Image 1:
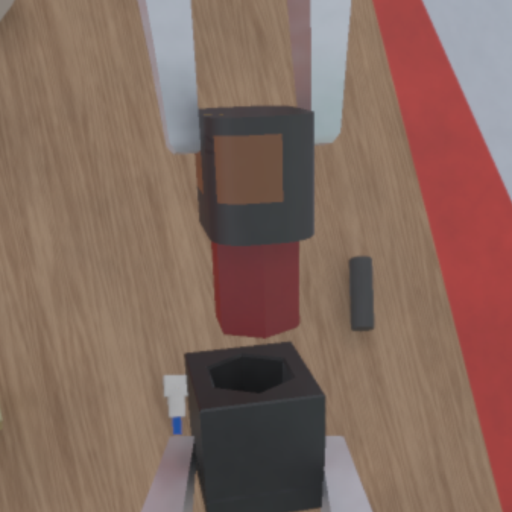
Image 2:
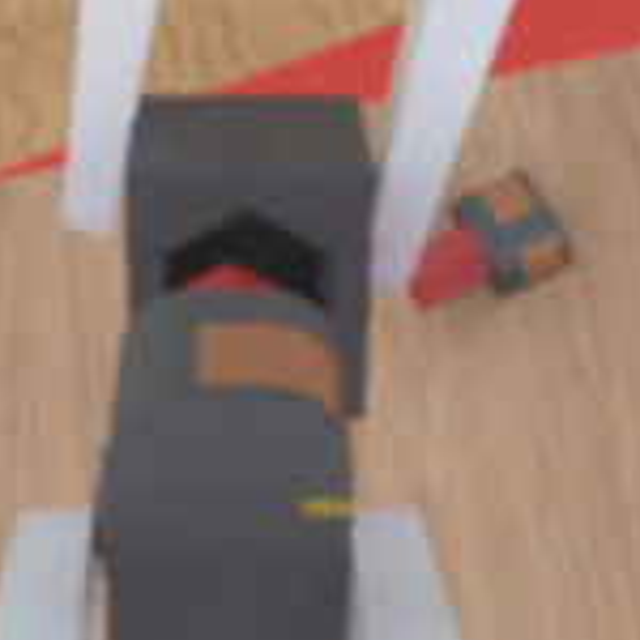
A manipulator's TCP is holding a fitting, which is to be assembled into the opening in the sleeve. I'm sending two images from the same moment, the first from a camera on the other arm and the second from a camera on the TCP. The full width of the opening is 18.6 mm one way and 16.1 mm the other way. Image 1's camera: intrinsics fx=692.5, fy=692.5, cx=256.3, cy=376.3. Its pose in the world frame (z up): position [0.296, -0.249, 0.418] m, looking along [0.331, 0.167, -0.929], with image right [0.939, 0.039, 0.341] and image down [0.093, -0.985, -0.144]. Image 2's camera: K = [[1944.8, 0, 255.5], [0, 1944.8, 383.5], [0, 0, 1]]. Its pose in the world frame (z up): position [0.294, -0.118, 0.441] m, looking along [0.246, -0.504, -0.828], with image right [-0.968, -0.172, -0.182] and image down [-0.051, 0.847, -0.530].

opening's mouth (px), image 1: [250, 372]
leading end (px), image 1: [256, 323]
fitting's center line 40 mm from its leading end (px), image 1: [249, 114]
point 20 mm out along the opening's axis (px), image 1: [246, 280]
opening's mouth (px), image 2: [248, 299]
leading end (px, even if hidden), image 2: [229, 346]
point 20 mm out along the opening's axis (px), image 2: [251, 380]
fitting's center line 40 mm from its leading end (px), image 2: [227, 565]
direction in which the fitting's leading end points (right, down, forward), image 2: [-0.01, -0.44, 0.90]
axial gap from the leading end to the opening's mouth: 10.4 mm
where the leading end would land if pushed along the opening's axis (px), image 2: [229, 306]
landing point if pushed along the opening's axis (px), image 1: [258, 369]
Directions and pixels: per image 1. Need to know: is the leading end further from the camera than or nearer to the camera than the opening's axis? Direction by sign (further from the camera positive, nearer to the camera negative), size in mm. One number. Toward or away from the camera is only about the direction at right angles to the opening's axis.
1.1
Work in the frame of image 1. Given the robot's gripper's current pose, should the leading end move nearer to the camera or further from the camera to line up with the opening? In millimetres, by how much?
nearer, 1.1 mm
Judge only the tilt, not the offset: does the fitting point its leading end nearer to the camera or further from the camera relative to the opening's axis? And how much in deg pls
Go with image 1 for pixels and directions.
nearer, 2°
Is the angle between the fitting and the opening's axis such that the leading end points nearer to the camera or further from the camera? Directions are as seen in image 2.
nearer
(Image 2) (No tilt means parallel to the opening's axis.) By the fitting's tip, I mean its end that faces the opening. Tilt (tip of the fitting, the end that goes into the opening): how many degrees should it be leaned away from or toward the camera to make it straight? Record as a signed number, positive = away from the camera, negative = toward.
2°
